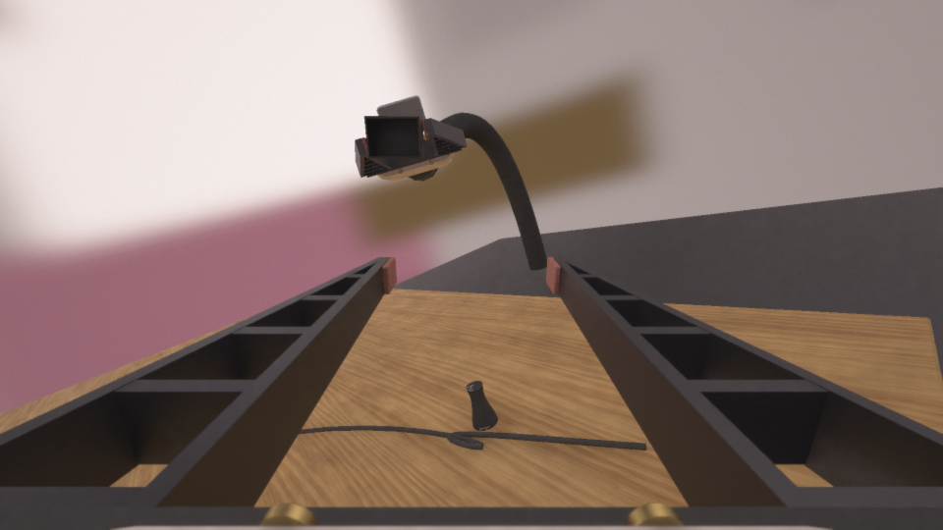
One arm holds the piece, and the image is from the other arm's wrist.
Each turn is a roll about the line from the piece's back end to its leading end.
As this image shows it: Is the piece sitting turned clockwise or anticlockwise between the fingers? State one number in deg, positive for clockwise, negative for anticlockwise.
15

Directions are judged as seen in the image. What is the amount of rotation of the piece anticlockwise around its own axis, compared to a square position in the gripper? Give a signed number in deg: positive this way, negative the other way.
-15
